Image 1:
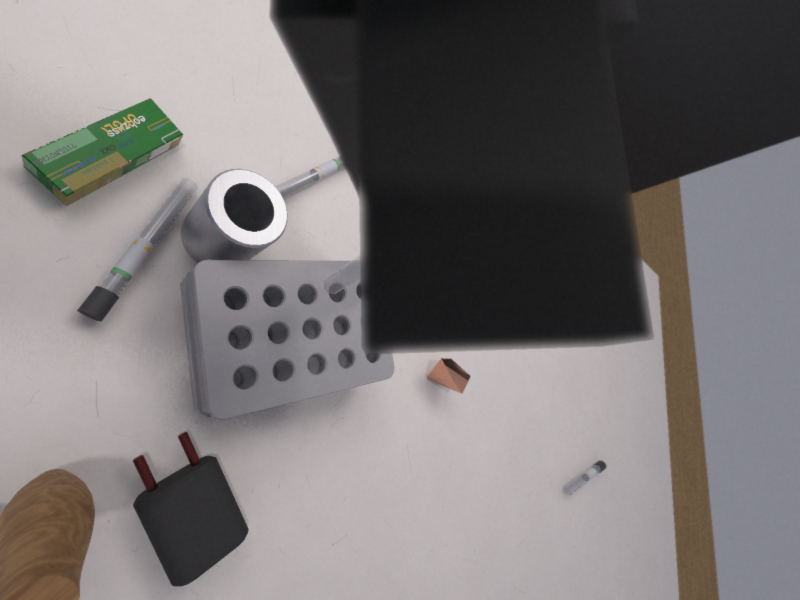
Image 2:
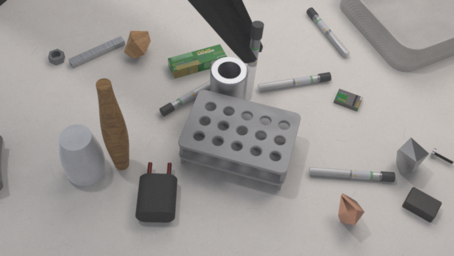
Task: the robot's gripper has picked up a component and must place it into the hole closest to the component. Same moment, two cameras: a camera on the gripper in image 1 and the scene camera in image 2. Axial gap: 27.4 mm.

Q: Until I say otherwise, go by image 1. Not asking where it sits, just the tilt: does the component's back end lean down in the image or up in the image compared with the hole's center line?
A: Up
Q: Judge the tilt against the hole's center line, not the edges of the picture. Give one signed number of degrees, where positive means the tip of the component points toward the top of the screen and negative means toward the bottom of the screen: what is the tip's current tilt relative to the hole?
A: -7.6
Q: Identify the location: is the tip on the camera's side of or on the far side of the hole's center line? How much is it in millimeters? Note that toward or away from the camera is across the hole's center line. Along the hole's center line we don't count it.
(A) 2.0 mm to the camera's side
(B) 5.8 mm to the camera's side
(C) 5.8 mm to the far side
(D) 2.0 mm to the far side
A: A
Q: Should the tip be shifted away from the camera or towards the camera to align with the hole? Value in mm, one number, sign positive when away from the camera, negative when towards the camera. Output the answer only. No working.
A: +2.0
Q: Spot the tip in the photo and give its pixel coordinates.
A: (330, 286)
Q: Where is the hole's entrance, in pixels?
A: (307, 294)
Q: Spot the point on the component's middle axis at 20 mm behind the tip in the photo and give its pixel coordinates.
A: (352, 271)
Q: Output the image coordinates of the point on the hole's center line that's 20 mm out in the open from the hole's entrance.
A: (326, 287)
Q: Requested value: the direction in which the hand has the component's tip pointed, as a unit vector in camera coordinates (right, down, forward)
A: [-0.61, 0.30, 0.73]
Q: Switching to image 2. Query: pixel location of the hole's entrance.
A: (247, 115)
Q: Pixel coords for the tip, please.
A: (246, 98)
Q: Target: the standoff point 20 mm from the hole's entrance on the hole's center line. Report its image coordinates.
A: (248, 102)
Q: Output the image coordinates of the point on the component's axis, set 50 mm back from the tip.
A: (253, 56)
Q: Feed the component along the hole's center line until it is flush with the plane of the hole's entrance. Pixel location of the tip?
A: (245, 115)
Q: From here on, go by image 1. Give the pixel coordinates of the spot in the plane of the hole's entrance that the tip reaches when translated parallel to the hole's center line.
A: (305, 296)
